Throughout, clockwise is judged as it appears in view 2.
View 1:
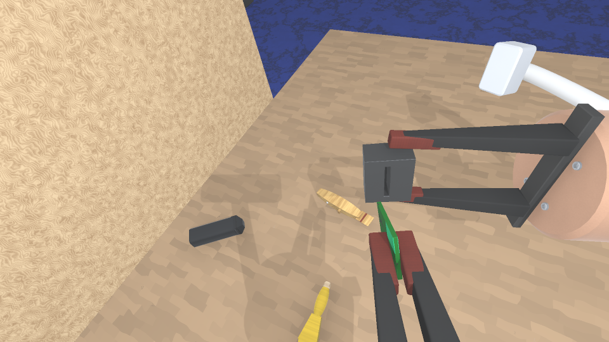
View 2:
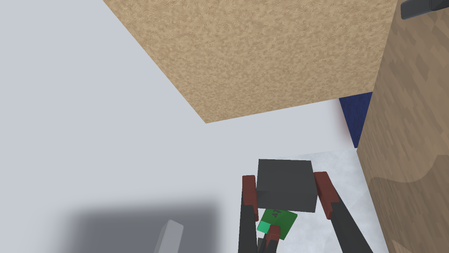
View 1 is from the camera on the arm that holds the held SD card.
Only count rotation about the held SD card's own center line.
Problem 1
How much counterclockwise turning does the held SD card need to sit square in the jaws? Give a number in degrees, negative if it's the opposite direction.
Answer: +4.9
